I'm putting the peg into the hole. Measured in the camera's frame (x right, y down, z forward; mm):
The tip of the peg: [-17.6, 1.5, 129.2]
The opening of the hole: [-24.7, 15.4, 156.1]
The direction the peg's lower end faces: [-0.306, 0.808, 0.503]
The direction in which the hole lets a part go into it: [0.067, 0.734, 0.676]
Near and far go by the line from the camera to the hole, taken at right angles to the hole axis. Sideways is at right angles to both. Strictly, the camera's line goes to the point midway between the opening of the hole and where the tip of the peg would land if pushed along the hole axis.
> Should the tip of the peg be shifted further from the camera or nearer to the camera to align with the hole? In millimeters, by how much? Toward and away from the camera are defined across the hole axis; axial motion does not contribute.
Further, 12 mm
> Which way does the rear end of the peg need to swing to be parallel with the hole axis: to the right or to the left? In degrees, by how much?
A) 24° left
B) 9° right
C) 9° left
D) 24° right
A
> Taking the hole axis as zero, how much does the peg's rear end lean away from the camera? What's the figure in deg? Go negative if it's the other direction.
4
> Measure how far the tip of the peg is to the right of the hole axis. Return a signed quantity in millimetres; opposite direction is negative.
6
